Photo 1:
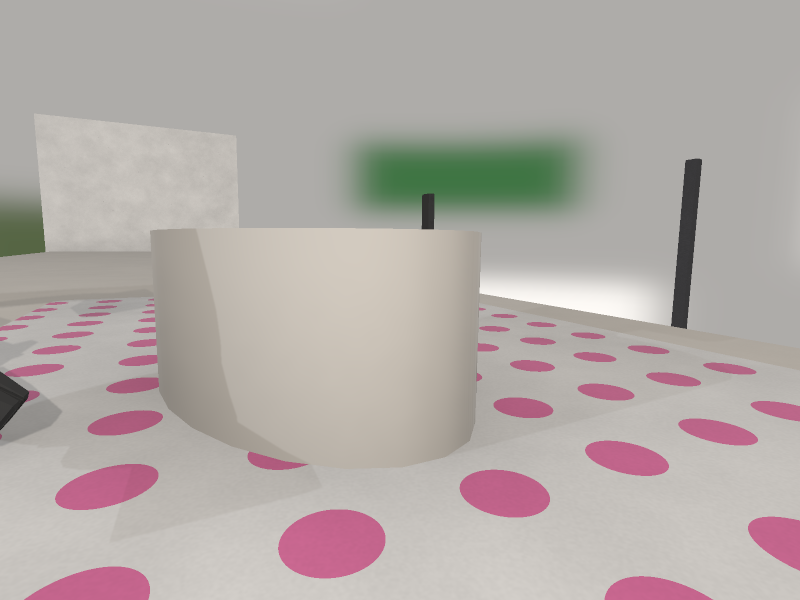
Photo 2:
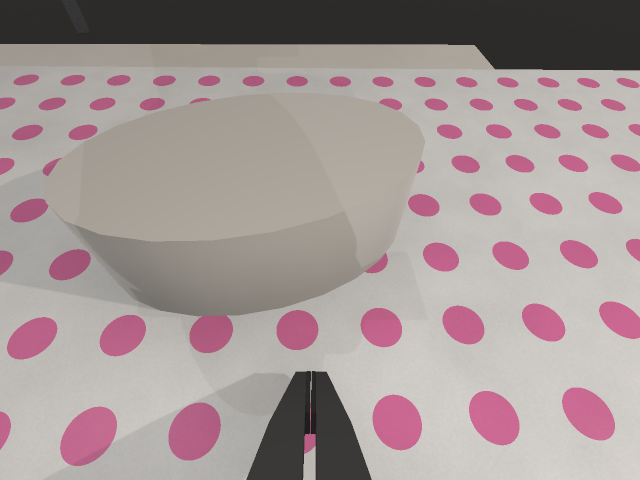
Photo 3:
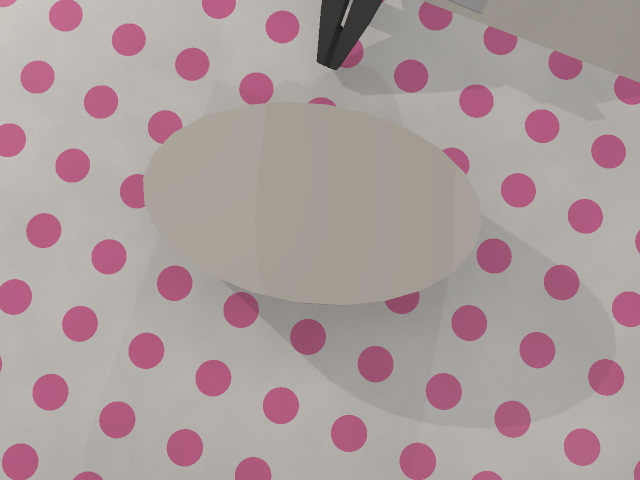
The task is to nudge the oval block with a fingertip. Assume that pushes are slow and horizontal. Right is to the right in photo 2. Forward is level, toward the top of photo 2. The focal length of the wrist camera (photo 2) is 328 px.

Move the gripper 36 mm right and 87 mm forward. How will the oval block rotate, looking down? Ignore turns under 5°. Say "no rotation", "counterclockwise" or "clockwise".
counterclockwise
